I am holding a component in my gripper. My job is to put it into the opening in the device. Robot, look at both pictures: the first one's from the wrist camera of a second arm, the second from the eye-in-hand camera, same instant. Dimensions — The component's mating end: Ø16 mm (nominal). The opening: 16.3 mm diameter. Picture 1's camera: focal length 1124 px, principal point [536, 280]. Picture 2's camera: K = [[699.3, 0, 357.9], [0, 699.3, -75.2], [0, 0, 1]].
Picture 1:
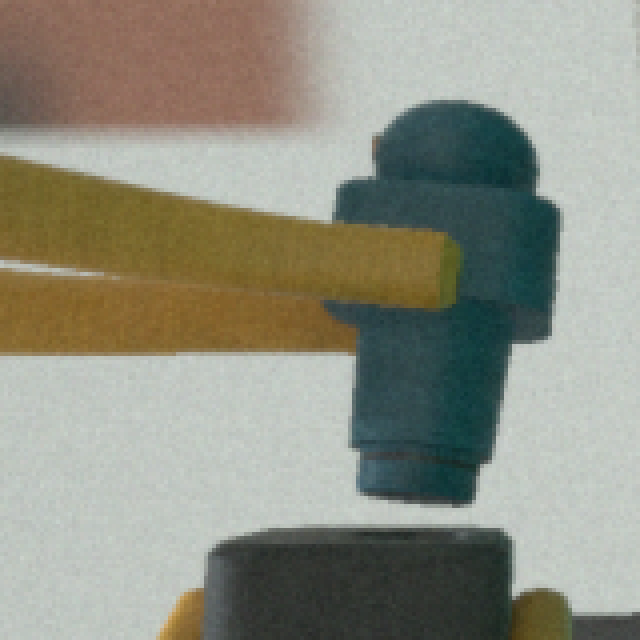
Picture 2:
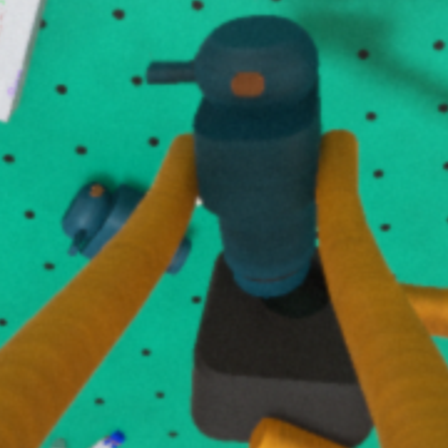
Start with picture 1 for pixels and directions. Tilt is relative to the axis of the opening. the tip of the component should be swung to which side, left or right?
right
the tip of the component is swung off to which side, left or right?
left
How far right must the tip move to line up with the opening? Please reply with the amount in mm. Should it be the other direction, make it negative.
-0.2
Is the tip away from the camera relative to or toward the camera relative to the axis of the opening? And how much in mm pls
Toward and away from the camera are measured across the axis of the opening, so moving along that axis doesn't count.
5.4 mm away
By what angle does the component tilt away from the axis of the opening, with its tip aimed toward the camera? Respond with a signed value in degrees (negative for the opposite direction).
8
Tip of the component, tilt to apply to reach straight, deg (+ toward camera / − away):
-8°
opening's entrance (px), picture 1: [413, 534]
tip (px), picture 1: [415, 498]
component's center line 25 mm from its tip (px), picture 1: [438, 317]
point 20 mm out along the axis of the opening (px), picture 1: [415, 376]
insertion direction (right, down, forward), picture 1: [0.00, 0.99, -0.16]
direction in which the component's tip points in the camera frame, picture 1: [-0.09, 0.95, -0.30]
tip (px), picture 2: [271, 269]
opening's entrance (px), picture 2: [295, 285]
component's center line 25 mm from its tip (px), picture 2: [264, 165]
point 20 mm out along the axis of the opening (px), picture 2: [304, 211]
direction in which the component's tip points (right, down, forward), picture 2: [0.03, 0.97, 0.26]
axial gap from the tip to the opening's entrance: 4.3 mm
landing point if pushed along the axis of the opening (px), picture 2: [270, 284]
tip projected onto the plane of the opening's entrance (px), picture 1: [414, 531]
